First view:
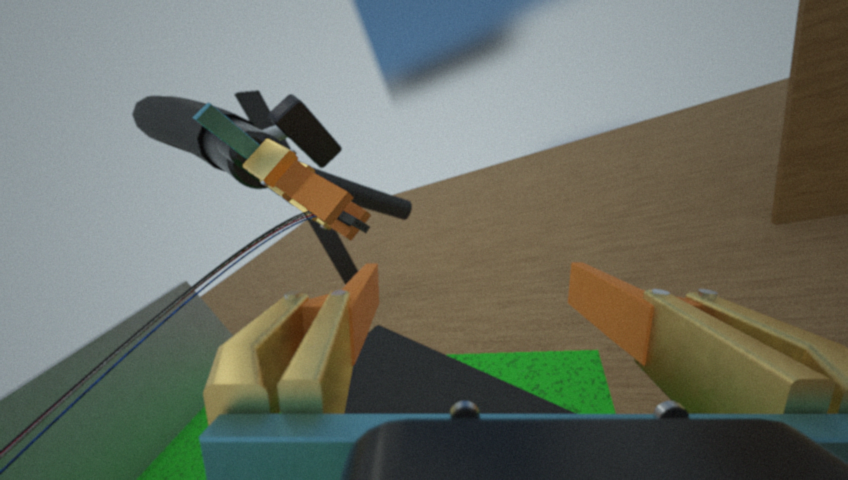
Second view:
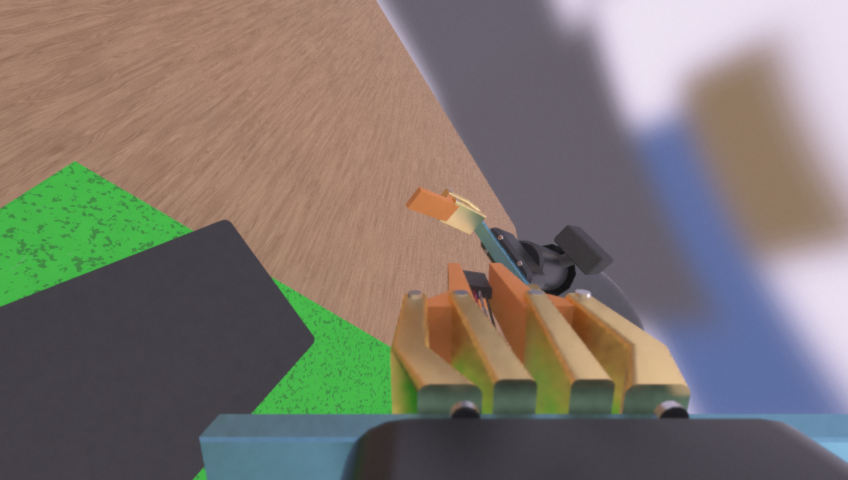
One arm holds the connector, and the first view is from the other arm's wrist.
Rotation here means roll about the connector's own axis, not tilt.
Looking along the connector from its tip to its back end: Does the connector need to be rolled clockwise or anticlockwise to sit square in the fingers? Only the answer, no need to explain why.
Clockwise

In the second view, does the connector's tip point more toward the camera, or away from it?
Away

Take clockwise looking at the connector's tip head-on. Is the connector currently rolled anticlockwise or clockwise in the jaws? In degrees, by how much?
Anticlockwise, 8°
